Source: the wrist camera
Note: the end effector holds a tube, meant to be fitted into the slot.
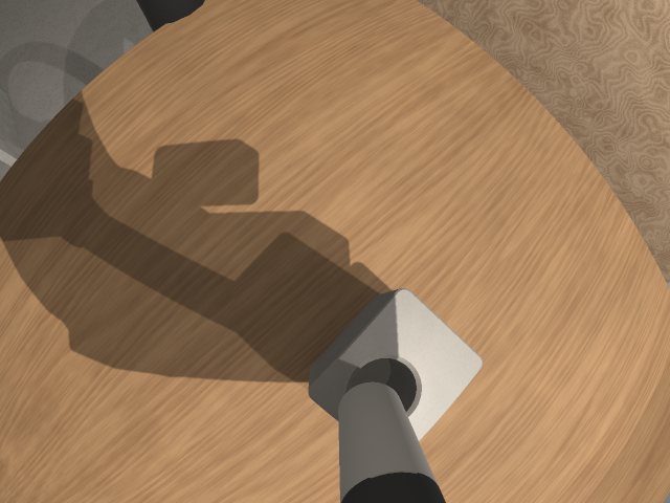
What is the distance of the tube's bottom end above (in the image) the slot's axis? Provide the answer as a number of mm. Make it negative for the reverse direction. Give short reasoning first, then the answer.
Tip at (369, 409), slot at (384, 392)
Gap along the axis ≈ 5.5 mm
Pushed straight in, it lands at (367, 405)
Its miss has a component of 12.5 px toward the bottom of the picture
Scale that way ≈ 2.37 px/mm
Offset = 12.5 / 2.37 = 5.3 mm
Final answer: -5.3

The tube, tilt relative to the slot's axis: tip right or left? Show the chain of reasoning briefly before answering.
Tip at (369, 409)
50 mm back along its center line: (389, 496)
If it were straight, that would be at (403, 466)
The difference has a component of 11.9 px left
At about 4.07 px/mm, that's 11.9 / 4.07 = 2.9 mm
Its rear end leans asin(2.9 / 50) = 3° that way, so its tip points right
Final answer: Right

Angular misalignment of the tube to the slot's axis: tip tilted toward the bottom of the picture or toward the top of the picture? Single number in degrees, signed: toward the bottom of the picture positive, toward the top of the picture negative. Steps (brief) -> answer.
Tip at (369, 409)
50 mm back along its center line: (389, 496)
If it were straight, that would be at (403, 466)
The difference has a component of 30.3 px toward the bottom of the picture
At about 3.36 px/mm, that's 30.3 / 3.36 = 9.0 mm
Its rear end leans asin(9.0 / 50) = 10° that way, so its tip points toward the top of the picture
Final answer: -10

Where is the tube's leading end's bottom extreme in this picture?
(369, 432)

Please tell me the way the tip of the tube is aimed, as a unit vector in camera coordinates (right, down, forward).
[0.00, 0.00, 1.00]

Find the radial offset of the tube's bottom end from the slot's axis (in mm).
8.6 mm
